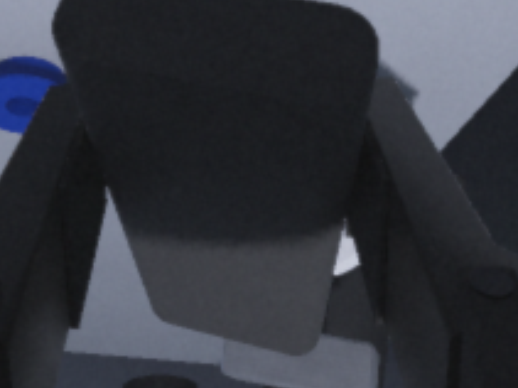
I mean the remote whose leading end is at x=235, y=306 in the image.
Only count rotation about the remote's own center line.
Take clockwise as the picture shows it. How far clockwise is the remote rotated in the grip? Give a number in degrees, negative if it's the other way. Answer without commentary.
15
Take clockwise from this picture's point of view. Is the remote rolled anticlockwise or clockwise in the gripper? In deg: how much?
Clockwise, 15°
